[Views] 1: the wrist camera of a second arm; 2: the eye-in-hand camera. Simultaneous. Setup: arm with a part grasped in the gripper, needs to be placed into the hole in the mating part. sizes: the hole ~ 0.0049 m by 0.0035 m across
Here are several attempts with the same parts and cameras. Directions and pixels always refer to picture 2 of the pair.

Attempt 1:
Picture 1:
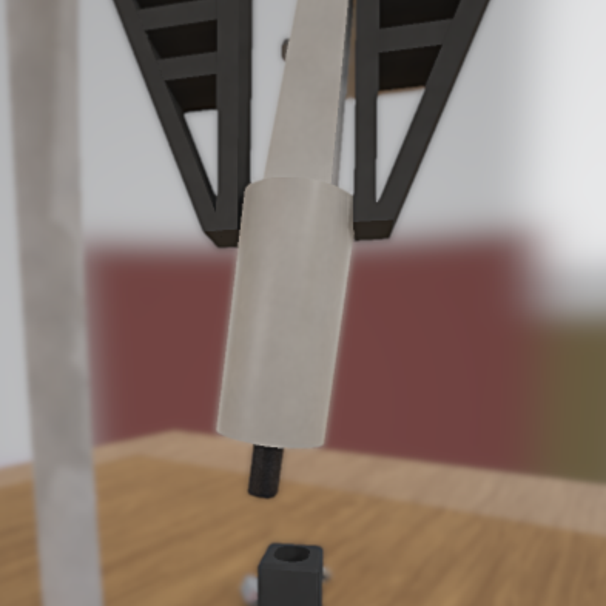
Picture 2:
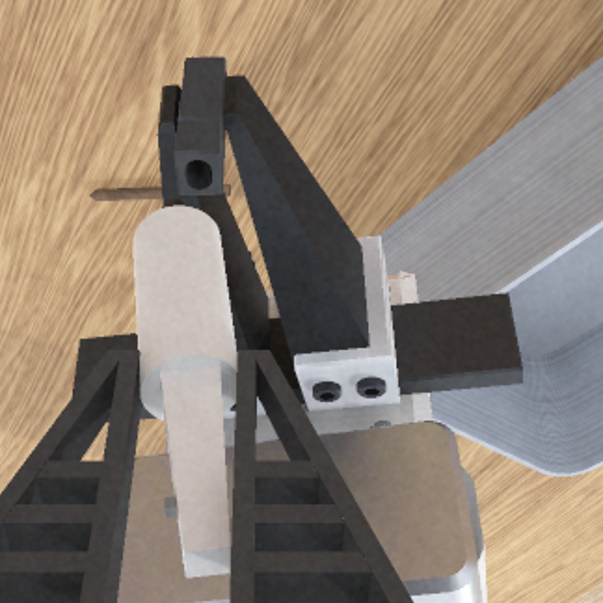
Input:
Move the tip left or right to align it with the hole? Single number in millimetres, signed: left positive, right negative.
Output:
-2.7
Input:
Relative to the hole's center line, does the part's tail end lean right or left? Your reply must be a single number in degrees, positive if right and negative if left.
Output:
+7.7
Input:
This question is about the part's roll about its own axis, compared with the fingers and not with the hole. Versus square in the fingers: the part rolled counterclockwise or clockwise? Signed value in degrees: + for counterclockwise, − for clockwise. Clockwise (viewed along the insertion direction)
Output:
-1.6
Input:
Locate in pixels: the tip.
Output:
(173, 210)
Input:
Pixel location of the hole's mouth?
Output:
(198, 175)
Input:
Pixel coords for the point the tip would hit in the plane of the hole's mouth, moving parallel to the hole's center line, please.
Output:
(177, 180)

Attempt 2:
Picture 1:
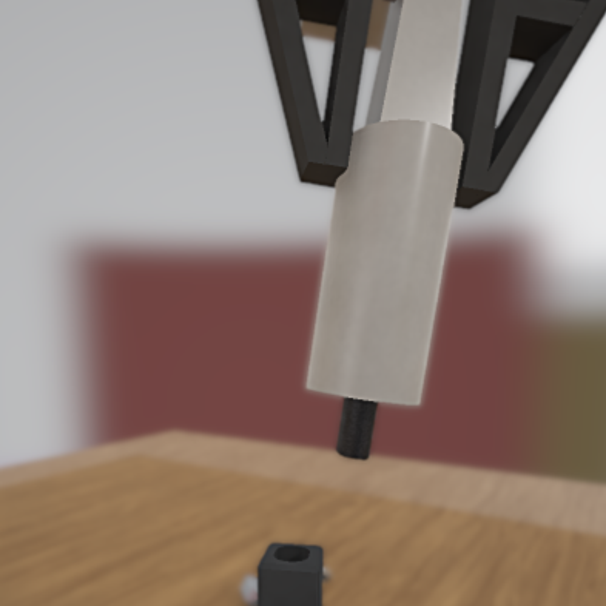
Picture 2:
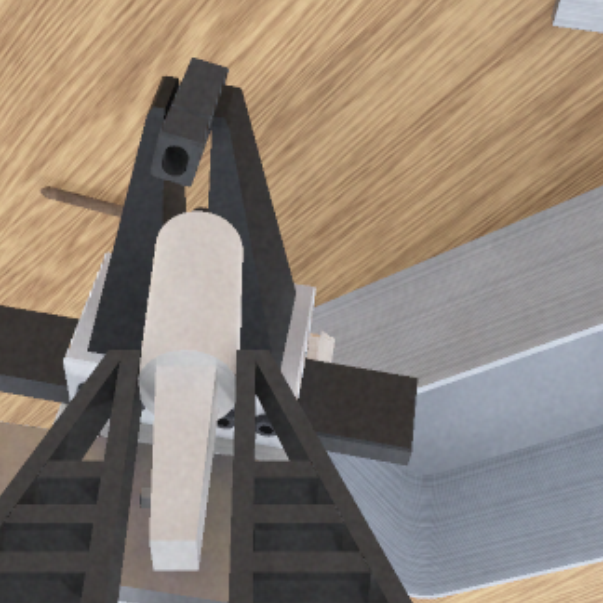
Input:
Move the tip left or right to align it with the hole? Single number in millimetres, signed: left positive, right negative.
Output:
+5.8
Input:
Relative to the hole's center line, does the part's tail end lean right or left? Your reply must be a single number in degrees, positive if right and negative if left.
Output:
+8.1
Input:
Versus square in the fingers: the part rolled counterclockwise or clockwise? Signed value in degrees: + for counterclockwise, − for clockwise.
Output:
0.0
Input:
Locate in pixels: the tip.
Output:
(201, 219)
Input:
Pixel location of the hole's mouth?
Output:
(175, 161)
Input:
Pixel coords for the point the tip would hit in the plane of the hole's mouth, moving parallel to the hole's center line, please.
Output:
(215, 177)

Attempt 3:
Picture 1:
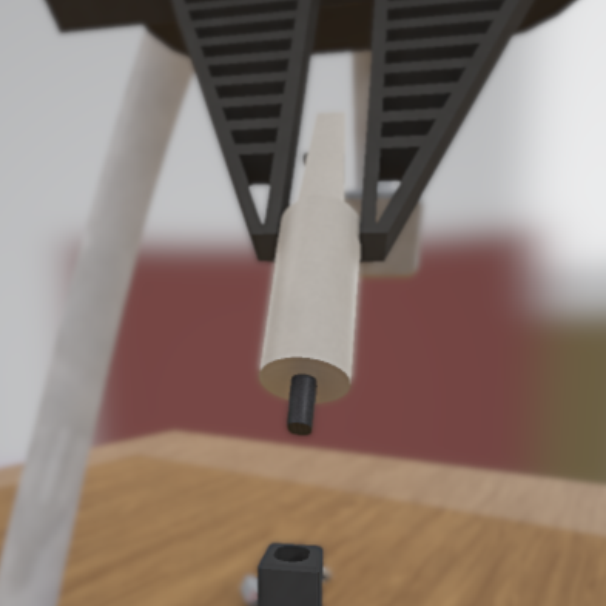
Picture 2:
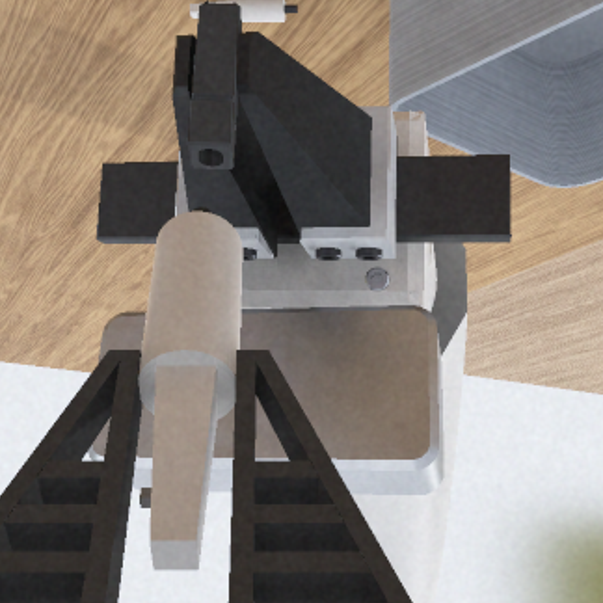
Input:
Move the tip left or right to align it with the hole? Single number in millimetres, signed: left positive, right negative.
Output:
-0.5
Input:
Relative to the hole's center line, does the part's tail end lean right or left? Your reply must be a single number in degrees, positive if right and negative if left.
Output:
0.0
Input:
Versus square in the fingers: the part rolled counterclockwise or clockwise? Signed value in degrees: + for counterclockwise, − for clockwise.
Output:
0.0
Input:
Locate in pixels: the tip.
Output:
(201, 219)
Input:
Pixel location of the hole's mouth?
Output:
(210, 157)
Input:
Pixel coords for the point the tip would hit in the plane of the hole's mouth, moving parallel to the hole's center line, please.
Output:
(208, 137)
